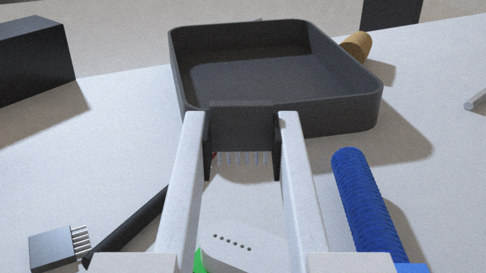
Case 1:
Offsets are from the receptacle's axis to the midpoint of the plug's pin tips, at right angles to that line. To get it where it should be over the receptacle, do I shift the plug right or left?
left

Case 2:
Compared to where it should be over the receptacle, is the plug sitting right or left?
right

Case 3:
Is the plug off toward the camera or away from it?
toward

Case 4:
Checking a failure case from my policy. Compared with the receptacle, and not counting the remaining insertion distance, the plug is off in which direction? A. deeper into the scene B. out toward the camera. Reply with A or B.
B

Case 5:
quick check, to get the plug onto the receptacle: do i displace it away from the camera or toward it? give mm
away from the camera, 4.2 mm

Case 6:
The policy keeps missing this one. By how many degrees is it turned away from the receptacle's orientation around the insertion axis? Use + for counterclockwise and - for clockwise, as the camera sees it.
27°

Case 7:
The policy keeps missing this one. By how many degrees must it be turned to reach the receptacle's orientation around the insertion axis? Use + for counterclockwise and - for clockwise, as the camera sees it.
-27°

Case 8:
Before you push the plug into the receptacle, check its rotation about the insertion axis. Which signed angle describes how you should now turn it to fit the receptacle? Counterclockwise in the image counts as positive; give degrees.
-27°
